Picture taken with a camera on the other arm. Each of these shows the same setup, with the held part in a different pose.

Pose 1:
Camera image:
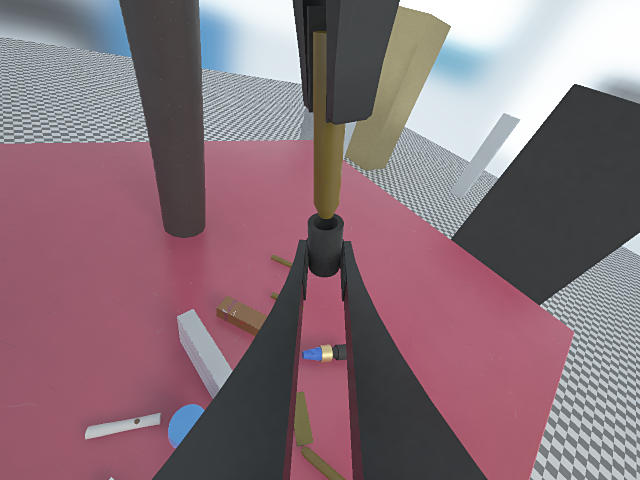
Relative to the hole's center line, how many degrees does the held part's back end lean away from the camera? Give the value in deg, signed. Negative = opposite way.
0

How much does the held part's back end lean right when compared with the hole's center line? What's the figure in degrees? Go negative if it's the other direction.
0

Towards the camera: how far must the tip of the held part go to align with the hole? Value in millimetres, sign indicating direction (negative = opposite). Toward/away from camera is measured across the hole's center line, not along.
0

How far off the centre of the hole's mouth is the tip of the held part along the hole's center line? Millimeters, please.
4 mm

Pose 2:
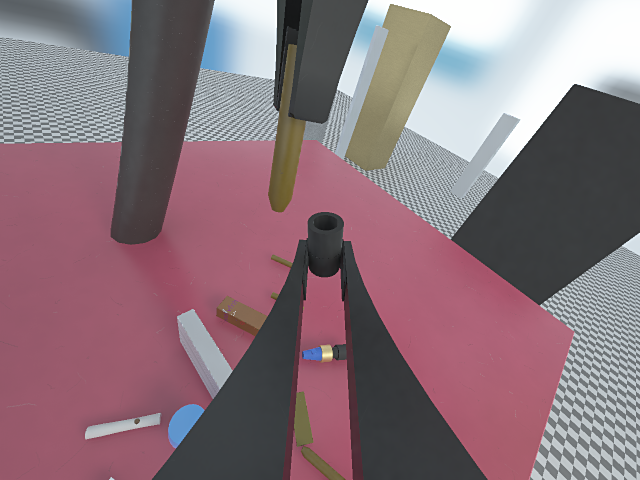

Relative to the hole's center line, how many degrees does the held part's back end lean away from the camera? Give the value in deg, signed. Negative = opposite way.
11

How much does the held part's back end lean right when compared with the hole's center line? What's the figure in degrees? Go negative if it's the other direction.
13

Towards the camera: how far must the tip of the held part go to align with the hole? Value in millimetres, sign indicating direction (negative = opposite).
8

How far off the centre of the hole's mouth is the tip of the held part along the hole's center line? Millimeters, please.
1 mm
